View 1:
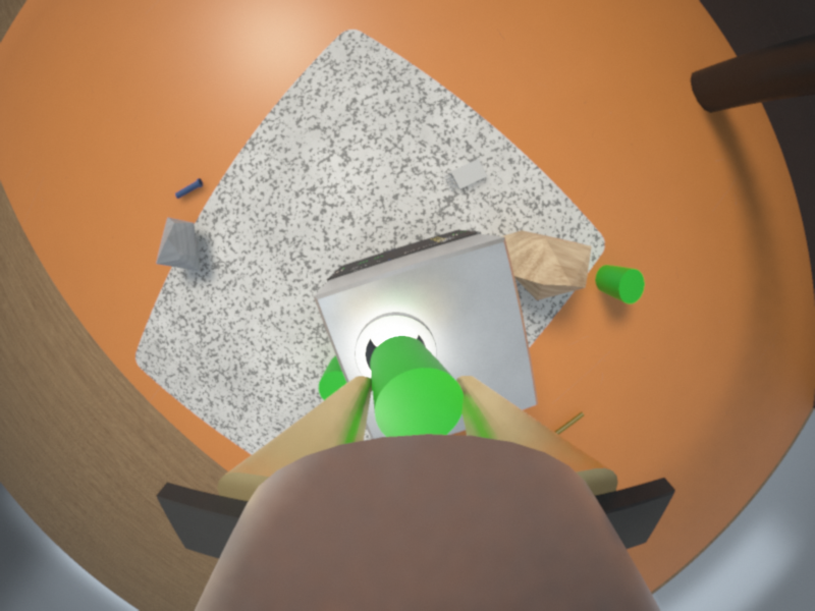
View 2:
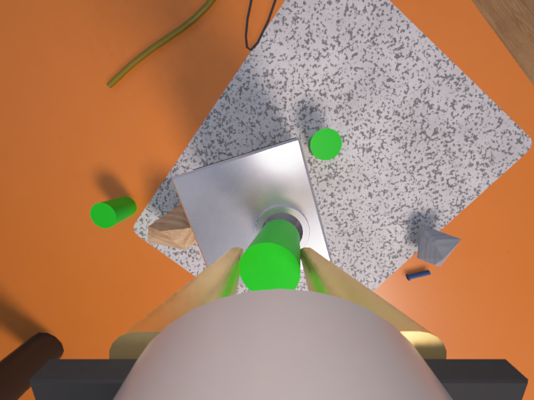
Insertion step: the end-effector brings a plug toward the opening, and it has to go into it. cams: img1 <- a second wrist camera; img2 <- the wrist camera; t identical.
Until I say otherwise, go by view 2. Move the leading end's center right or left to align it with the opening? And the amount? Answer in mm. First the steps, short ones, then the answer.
Leading end at (279, 238), opening at (282, 232)
Gap along the axis ≈ 10.6 mm
Pushed straight in, it lands at (279, 232)
Its miss has a component of 2.2 px left
Scale that way ≈ 1.39 px/mm
Offset = 2.2 / 1.39 = 1.6 mm
Final answer: right, 1.6 mm
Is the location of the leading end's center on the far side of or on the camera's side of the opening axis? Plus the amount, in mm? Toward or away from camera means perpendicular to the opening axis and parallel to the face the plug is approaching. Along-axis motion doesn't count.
0.0 mm
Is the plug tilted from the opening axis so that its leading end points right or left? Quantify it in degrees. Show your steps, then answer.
Leading end at (279, 238)
30 mm back along its center line: (272, 260)
If it were straight, that would be at (279, 260)
The difference has a component of 6.8 px left
At about 1.83 px/mm, that's 6.8 / 1.83 = 3.7 mm
Its rear end leans asin(3.7 / 30) = 7° that way, so its leading end points right
Final answer: right, 7 degrees
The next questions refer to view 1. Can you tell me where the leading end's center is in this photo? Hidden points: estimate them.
(400, 363)
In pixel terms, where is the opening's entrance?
(395, 354)
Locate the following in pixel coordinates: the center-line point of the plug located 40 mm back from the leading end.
(419, 407)
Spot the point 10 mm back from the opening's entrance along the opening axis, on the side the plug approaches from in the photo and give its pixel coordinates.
(396, 363)
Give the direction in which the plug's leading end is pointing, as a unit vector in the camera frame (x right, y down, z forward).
[-0.19, -0.23, 0.96]
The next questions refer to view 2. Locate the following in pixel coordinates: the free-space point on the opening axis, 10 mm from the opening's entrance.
(282, 238)
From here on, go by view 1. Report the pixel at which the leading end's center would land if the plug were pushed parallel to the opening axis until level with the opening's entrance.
(399, 354)
